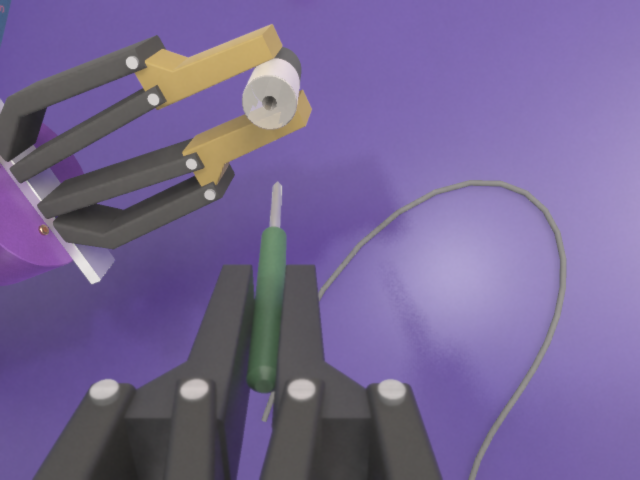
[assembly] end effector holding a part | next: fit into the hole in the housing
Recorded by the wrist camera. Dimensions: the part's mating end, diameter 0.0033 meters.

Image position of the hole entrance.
(269, 103)
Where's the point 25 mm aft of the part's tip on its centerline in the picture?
(275, 212)
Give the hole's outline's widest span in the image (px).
15 px
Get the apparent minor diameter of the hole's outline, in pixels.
14 px
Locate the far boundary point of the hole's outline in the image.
(268, 110)
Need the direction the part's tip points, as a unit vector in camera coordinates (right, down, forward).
[-0.04, -0.49, 0.87]
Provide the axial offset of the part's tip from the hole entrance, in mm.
1.9 mm
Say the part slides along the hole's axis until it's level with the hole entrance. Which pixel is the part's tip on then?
(278, 180)
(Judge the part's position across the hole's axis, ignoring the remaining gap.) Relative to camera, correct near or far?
Near
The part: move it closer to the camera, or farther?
Closer
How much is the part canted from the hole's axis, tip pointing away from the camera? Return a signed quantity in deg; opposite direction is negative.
0
